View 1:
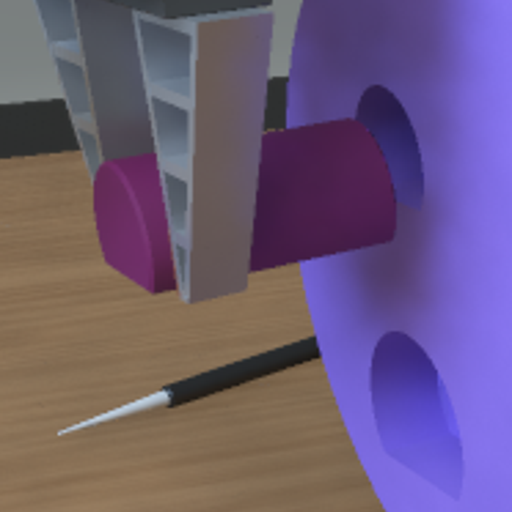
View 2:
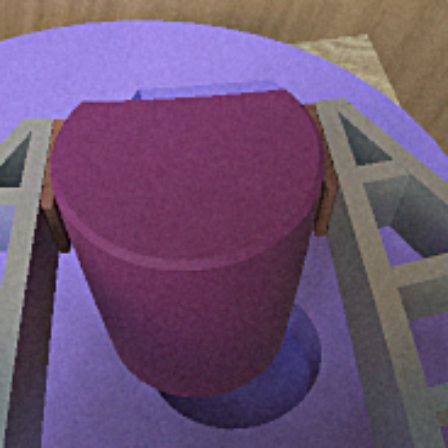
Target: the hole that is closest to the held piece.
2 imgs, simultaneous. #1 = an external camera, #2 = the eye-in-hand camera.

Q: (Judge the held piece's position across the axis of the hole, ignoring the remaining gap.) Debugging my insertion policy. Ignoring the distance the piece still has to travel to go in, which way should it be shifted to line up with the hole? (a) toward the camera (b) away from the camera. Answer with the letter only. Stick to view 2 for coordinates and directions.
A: a
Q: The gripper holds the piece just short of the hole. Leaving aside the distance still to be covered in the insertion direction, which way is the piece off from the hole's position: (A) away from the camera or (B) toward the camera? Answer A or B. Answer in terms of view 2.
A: A
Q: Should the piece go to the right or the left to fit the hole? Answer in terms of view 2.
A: It should go to the right.
